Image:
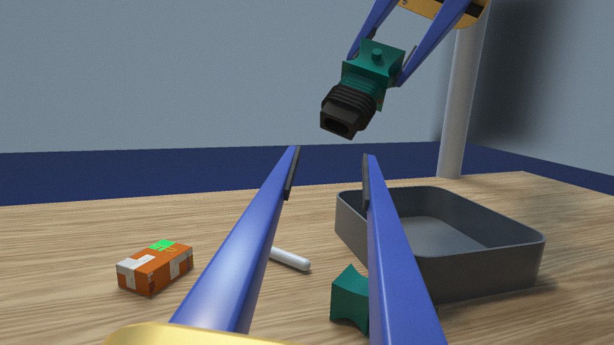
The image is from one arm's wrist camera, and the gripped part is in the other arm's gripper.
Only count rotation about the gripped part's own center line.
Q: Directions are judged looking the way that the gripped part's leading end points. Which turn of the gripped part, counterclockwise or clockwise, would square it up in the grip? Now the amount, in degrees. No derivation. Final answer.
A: 8° counterclockwise
